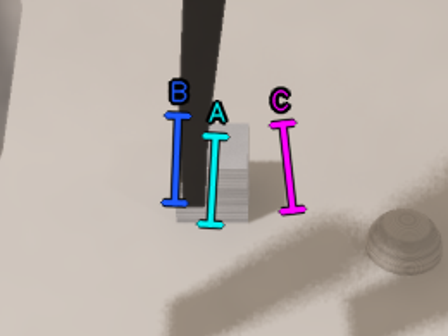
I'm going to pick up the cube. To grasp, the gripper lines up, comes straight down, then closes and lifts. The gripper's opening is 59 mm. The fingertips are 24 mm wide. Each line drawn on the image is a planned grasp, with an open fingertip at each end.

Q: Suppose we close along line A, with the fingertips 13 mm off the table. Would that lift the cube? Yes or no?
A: Yes
